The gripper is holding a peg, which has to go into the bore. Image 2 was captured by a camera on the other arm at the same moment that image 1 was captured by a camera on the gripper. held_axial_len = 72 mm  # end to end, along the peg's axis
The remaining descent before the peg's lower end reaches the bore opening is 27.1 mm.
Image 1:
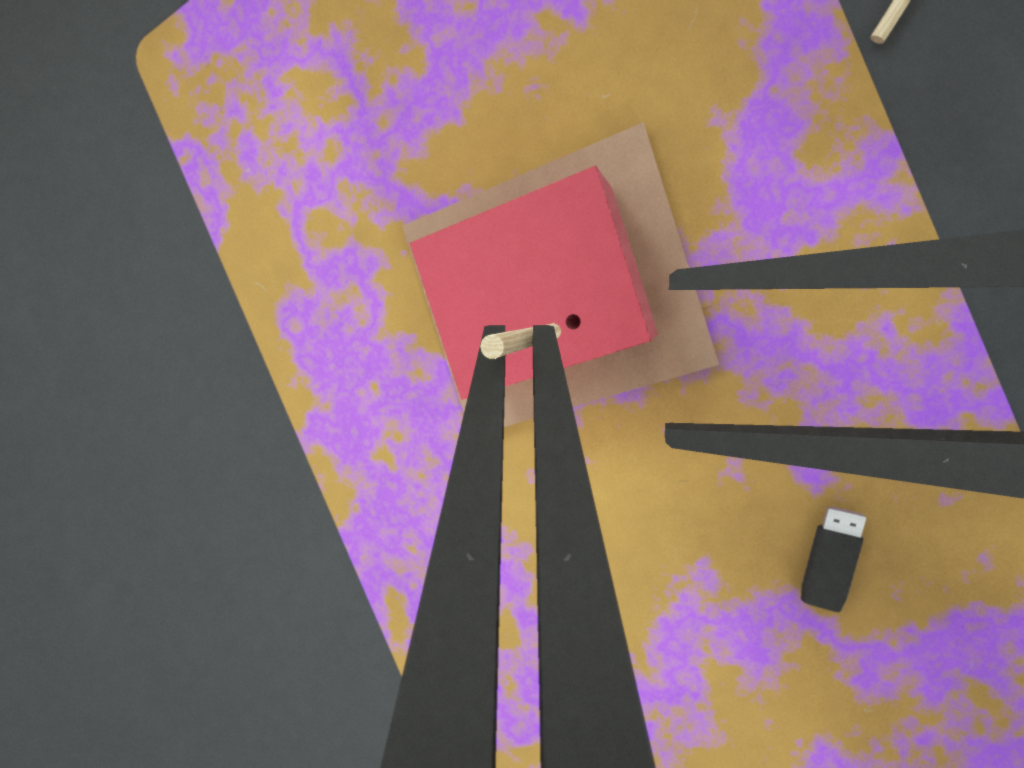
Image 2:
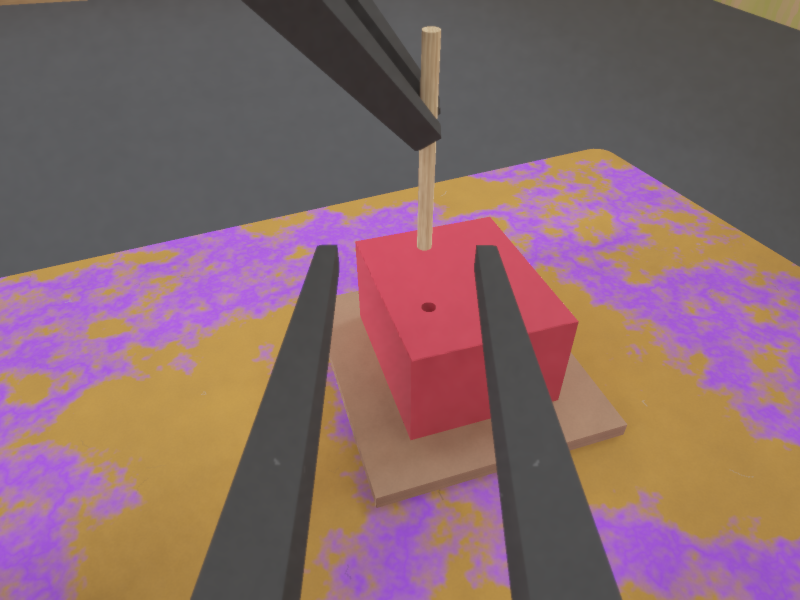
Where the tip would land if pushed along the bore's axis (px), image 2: (422, 304)
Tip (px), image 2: (424, 246)
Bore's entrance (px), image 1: (573, 321)
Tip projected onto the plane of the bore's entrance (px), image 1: (569, 327)
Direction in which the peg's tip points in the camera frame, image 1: [0.25, -0.13, 0.96]
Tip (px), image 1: (553, 331)
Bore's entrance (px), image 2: (428, 307)
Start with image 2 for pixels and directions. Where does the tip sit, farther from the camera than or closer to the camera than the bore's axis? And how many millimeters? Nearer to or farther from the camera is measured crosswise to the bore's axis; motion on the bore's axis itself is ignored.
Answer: Farther, 1.3 mm
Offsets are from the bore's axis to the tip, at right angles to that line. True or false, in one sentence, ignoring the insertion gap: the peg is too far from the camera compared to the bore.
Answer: True, it is too far from the camera.
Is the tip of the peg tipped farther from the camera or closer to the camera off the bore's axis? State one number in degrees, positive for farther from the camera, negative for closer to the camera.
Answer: 2
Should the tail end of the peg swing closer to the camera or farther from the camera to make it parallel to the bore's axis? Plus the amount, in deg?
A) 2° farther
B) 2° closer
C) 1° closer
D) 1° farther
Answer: A
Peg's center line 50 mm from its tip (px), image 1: (516, 340)
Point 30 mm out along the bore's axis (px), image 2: (430, 241)
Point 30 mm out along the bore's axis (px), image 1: (555, 325)
